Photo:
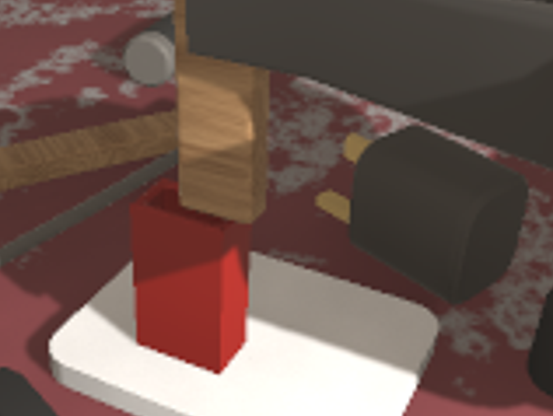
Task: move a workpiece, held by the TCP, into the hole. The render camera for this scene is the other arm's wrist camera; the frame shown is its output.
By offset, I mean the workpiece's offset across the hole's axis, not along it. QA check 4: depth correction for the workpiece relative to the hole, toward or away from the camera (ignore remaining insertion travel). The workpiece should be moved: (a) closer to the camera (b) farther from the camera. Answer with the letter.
b
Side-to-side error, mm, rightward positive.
8 mm
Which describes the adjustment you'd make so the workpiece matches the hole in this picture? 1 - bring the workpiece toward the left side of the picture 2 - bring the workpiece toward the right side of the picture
1
